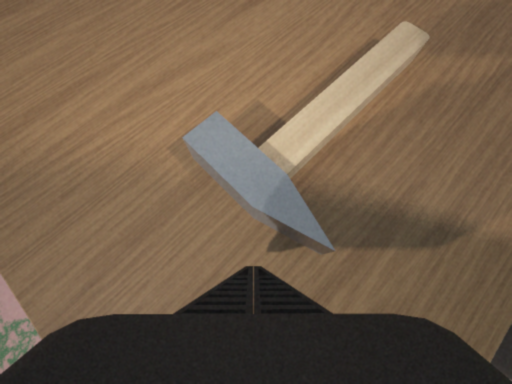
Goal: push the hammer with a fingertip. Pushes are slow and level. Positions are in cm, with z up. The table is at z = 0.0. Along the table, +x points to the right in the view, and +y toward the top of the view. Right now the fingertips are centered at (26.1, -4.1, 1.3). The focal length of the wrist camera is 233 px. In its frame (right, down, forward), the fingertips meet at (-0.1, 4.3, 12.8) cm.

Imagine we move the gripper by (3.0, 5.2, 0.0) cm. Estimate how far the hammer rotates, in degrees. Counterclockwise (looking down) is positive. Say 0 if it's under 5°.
31

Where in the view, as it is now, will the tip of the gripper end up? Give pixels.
(301, 181)

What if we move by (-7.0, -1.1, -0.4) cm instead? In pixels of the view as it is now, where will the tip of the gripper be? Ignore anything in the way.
(125, 290)

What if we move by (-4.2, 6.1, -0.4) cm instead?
(188, 169)
